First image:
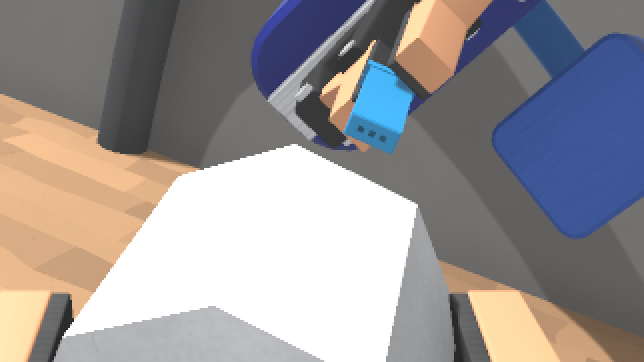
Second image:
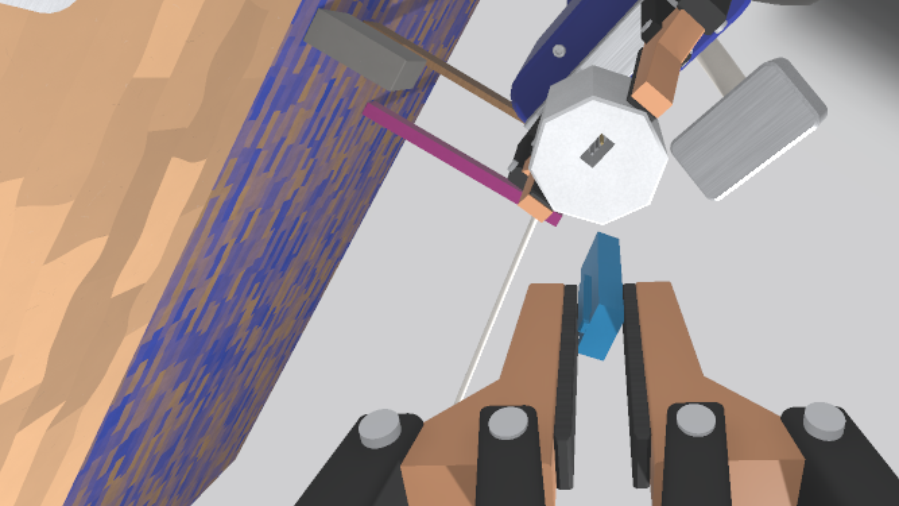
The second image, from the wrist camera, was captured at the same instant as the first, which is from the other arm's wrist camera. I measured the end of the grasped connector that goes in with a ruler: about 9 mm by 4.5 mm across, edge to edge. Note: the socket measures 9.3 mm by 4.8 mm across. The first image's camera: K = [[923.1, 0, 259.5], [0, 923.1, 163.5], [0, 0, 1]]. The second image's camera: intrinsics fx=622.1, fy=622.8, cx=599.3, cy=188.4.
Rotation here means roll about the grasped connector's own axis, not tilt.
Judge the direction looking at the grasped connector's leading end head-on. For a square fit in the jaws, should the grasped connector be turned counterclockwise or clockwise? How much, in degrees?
clockwise, 22.4 degrees

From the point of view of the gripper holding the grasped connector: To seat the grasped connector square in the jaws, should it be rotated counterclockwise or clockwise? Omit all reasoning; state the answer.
counterclockwise

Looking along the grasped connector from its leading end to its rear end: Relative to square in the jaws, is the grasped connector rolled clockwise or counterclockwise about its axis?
counterclockwise

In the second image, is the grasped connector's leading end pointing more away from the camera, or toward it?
away

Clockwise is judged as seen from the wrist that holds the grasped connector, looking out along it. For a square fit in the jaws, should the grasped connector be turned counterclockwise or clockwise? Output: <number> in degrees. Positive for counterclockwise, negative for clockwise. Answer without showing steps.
22.4
